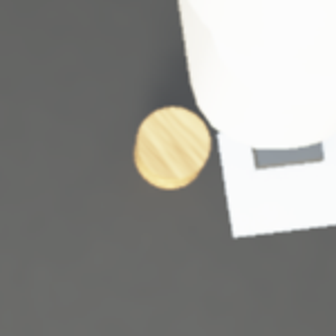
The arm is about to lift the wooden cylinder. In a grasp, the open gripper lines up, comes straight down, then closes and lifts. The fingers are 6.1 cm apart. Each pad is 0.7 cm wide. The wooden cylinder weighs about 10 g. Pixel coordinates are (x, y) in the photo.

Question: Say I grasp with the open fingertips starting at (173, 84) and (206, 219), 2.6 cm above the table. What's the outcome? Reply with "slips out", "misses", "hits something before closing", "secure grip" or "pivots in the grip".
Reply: misses
